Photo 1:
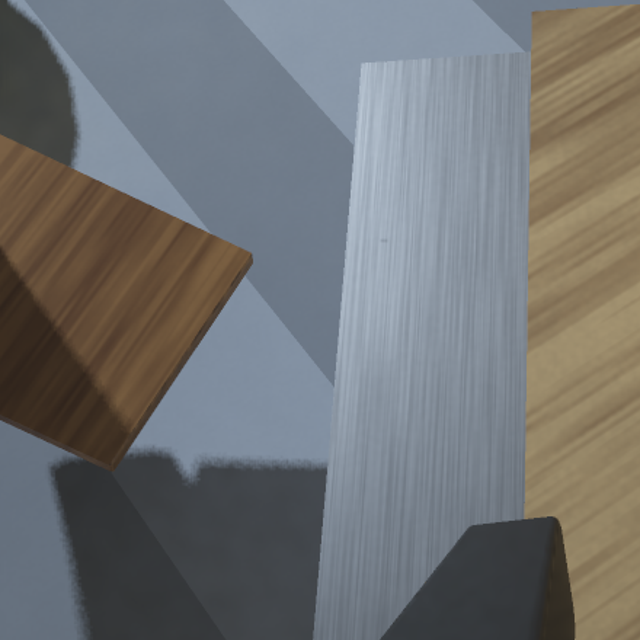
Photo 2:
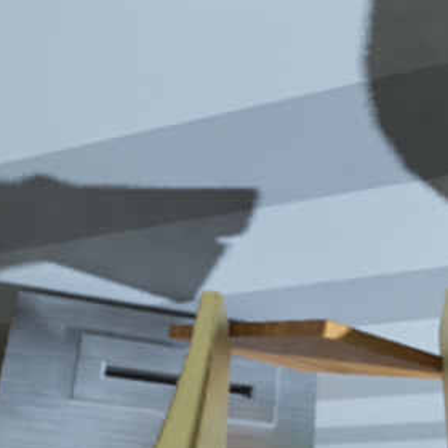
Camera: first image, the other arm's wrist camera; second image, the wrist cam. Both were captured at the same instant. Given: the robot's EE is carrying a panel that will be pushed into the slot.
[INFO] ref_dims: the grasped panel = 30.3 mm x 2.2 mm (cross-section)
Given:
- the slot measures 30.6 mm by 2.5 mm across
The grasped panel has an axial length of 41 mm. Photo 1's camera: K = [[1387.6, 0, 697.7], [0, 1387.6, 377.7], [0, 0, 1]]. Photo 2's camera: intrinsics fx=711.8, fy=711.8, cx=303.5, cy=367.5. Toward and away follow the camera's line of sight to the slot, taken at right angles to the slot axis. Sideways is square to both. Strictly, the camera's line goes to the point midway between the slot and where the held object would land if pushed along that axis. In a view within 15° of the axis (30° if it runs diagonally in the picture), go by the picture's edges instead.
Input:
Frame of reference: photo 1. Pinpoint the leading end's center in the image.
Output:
(186, 359)
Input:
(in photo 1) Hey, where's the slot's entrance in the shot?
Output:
(373, 412)
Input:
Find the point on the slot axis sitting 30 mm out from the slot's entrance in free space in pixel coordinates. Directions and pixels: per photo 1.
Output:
(109, 428)
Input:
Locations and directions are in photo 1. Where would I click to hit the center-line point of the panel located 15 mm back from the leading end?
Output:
(66, 303)
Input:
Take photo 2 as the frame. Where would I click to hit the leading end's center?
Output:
(241, 350)
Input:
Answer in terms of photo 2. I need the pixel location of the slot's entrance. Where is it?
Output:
(180, 380)
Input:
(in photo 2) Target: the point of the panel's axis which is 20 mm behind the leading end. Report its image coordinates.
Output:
(310, 351)
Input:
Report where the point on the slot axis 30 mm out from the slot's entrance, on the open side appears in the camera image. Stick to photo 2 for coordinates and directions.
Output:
(203, 326)
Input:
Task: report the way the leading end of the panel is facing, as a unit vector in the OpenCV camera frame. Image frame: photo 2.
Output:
[-0.63, -0.03, 0.78]
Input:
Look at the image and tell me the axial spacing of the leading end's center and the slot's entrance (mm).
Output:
22.2
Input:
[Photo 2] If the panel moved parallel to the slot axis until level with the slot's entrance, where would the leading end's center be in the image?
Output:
(219, 386)
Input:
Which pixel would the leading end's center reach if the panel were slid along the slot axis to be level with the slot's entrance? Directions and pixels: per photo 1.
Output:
(377, 347)
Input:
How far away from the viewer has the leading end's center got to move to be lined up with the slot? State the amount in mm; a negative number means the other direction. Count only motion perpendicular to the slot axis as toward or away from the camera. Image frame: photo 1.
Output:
-3.6
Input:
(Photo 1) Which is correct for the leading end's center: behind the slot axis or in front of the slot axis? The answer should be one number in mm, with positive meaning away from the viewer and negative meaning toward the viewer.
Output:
3.6
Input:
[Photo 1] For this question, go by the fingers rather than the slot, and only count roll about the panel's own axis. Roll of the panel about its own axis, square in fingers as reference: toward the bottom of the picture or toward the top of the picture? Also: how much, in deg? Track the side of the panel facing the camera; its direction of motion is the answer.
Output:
14° down
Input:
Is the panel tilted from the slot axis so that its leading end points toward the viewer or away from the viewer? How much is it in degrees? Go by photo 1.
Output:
3° away
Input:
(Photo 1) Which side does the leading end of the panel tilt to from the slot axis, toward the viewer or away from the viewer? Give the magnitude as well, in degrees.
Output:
3° away
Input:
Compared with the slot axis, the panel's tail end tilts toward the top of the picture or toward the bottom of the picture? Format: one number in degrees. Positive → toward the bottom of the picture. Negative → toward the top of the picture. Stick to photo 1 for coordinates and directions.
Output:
-29
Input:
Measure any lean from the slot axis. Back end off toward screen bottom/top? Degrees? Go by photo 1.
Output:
Toward screen top, 29°
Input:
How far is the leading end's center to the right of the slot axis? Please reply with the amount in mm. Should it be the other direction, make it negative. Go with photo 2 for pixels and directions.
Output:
7.7
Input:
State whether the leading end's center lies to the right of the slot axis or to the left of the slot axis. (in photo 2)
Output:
Right
